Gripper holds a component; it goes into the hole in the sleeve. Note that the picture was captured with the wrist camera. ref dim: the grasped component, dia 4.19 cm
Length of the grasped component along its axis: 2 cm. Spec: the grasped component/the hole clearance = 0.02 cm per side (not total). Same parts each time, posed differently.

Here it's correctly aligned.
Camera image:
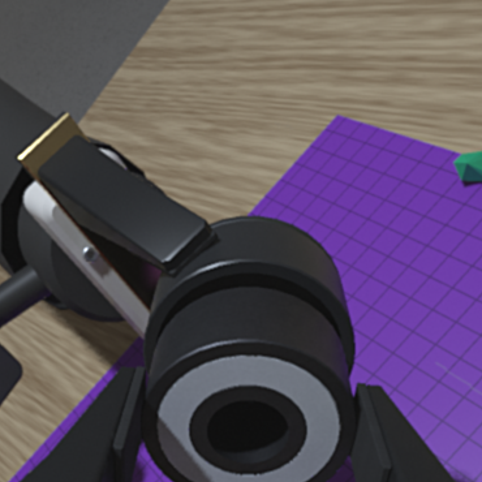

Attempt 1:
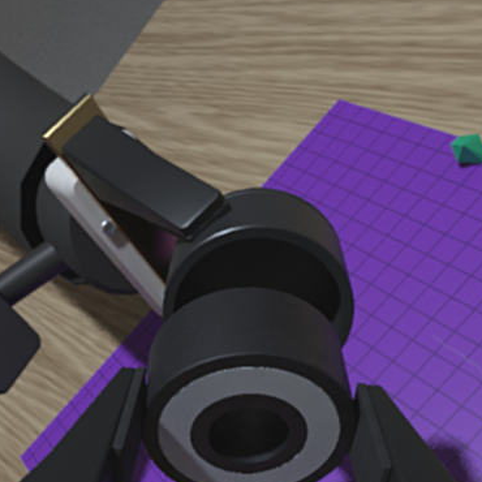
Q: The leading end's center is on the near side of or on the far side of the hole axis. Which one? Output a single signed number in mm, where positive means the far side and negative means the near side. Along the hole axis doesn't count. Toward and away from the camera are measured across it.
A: -1.9

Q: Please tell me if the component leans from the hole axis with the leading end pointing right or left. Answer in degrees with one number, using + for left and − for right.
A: 3

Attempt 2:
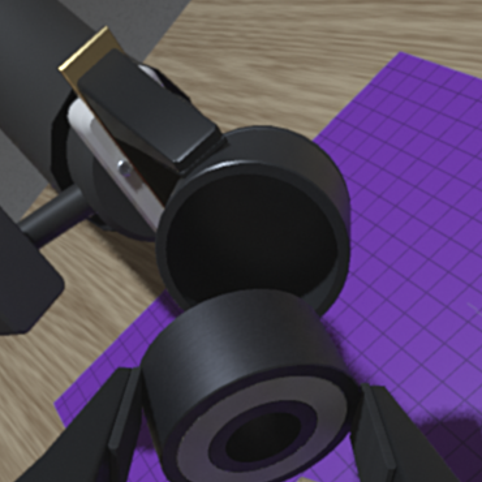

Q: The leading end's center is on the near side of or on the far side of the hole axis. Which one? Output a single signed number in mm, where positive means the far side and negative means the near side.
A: 7.7

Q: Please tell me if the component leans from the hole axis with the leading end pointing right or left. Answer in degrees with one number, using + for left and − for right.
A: 28

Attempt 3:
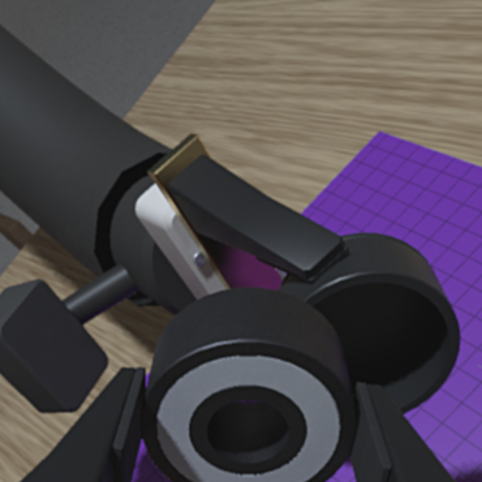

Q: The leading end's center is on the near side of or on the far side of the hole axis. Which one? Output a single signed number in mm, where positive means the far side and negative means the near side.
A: -19.1

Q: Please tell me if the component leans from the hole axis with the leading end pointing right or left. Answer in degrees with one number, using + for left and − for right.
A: 0

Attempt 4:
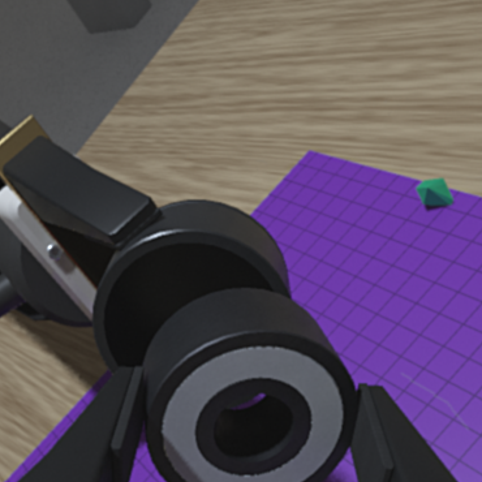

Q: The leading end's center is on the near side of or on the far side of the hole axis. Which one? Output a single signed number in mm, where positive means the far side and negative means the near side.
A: 3.4

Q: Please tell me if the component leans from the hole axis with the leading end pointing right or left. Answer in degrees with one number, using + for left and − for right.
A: 10

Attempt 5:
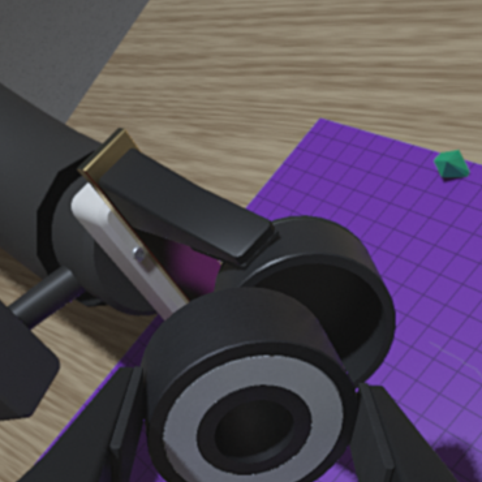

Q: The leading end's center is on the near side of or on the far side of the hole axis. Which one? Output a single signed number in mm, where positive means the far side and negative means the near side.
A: -13.9

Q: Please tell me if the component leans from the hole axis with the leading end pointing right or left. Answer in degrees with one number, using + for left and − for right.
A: 7

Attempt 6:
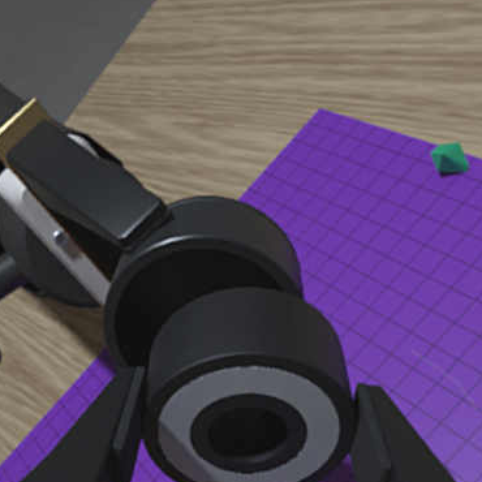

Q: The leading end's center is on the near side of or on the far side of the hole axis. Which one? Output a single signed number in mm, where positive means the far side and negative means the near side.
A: 0.5

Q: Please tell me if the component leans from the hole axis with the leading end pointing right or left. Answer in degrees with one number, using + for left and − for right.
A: 2

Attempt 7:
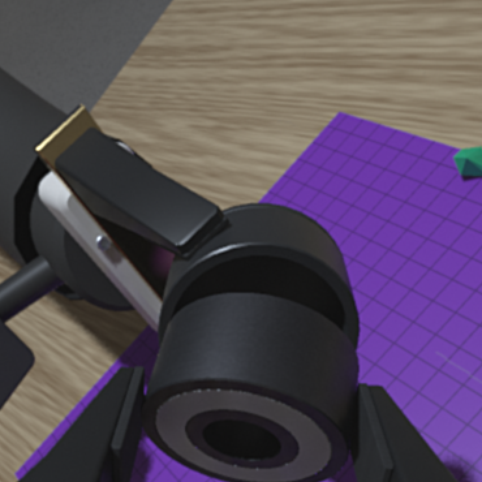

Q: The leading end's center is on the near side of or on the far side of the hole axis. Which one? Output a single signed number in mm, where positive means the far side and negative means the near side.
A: -4.2

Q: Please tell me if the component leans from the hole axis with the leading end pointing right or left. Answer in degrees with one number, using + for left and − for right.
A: -11
